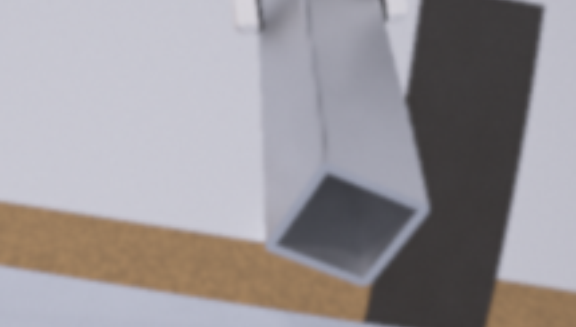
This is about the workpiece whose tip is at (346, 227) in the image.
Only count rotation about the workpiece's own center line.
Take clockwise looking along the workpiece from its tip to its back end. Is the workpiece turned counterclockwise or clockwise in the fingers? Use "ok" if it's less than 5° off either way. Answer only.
Clockwise

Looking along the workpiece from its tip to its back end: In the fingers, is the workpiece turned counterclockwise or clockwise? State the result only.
Clockwise

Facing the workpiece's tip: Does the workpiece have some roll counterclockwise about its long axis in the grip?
No
